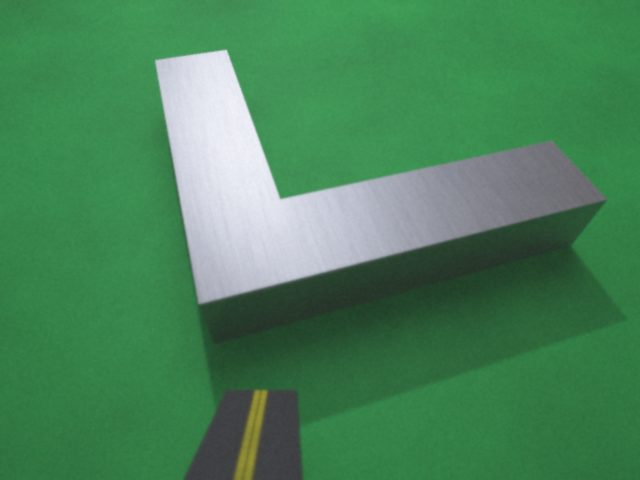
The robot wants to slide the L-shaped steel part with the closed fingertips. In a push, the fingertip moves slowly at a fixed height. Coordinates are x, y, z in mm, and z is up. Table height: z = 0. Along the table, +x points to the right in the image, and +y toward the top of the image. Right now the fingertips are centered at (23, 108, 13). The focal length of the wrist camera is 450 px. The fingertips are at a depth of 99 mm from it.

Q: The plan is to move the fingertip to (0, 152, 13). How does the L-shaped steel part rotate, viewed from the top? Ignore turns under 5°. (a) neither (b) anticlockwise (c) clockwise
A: c

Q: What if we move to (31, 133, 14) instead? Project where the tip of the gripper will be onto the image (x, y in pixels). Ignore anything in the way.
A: (299, 318)
